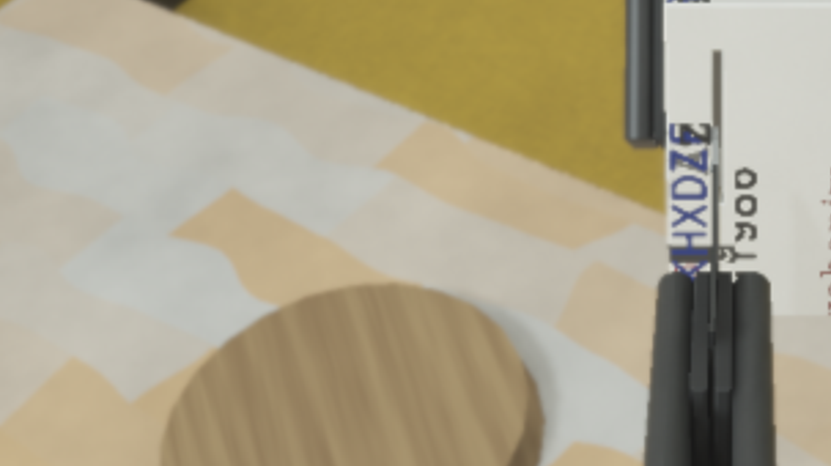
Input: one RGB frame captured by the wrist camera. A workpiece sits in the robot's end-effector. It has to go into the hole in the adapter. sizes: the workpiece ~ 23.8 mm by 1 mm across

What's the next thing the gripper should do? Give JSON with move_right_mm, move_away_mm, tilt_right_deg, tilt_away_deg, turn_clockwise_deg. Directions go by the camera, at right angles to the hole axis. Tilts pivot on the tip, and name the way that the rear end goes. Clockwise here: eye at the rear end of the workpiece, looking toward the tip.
{"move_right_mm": 0.1, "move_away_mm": -0.2, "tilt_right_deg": 0, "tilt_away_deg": 1, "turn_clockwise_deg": 0}

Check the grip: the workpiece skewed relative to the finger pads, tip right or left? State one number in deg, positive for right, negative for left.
-0.2

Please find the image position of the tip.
[716, 209]

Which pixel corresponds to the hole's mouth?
[718, 128]

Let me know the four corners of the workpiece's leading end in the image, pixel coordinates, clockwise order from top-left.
[711, 127], [719, 127], [720, 287], [713, 287]

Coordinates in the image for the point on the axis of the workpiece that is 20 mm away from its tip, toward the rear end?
[714, 291]

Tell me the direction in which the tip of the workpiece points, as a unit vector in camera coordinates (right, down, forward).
[0.00, -0.38, 0.92]

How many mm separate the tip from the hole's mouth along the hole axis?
22.3 mm

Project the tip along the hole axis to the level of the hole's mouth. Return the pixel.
[717, 129]

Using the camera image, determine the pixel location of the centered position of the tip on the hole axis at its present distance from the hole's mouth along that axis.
[716, 208]

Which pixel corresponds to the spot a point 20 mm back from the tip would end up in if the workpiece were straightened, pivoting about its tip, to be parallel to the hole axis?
[714, 292]
